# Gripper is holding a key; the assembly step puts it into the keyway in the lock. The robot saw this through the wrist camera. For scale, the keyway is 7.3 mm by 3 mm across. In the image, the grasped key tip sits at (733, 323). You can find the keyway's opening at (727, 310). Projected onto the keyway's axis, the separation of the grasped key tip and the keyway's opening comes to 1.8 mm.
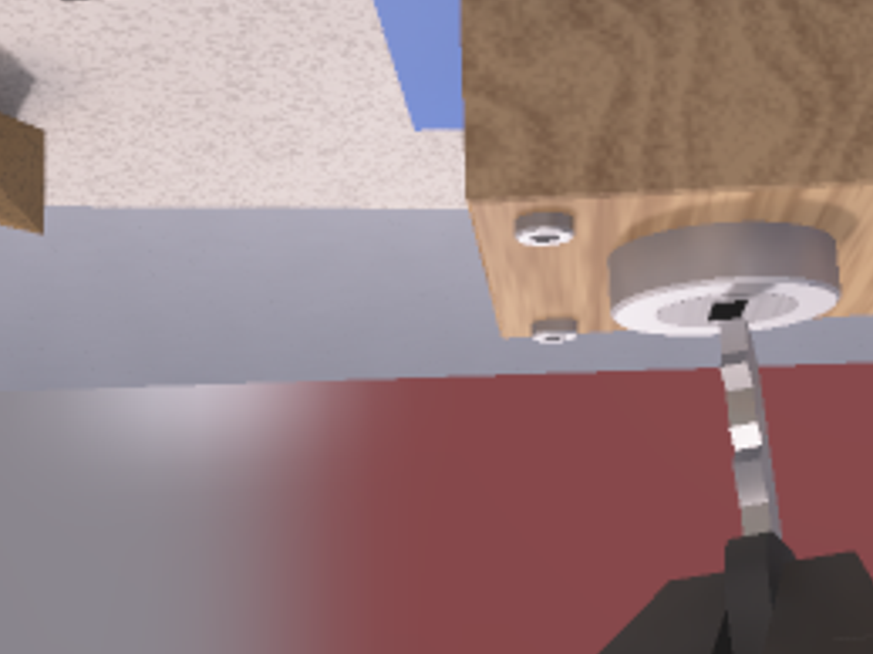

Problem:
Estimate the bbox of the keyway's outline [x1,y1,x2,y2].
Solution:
[706, 299, 748, 320]

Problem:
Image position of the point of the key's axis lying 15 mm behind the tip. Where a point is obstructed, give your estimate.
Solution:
(756, 496)

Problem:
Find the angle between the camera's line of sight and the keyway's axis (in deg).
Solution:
77.1

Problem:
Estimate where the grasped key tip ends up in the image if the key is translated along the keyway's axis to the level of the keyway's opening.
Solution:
(731, 302)

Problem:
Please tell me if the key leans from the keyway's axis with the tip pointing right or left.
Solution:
Left

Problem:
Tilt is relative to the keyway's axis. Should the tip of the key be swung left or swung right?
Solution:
It should be swung right.

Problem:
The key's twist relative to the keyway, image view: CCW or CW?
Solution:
CCW

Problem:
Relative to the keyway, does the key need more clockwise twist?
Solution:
Yes.
